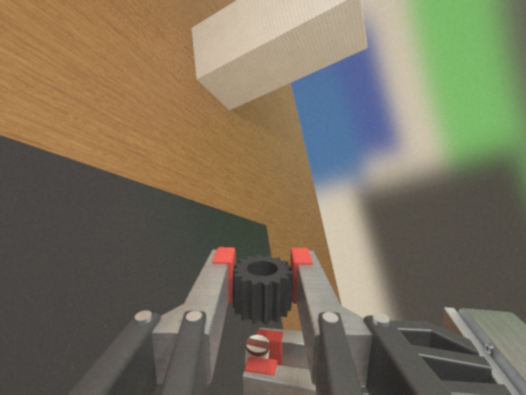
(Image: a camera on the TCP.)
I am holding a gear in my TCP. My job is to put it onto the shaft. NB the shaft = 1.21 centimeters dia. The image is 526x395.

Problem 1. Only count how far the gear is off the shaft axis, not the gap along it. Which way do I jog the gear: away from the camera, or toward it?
away
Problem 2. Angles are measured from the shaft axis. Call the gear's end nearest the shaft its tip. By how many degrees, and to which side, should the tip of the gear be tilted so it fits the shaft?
3° to the left
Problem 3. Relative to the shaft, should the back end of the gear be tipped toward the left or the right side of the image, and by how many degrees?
Toward the right side, 3 degrees
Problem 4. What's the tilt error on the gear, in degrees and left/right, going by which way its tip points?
3° right
